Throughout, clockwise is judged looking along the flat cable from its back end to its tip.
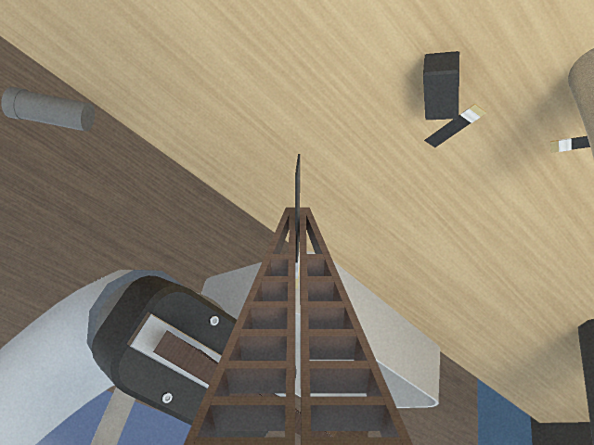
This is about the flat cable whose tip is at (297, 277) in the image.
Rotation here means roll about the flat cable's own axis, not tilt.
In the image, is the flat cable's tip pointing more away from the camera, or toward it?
Away
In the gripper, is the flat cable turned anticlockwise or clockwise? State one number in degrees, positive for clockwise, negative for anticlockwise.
4
